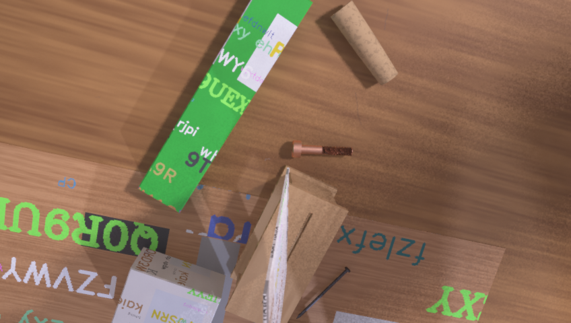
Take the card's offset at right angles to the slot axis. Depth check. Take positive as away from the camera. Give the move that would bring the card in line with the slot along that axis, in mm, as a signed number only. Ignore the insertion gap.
+26.1
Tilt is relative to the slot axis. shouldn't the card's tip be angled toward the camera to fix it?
no
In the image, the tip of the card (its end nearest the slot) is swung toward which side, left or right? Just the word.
right
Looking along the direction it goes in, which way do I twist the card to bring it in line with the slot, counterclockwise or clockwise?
Twist it 24.9° clockwise.
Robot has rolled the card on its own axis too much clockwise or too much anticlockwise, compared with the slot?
anticlockwise
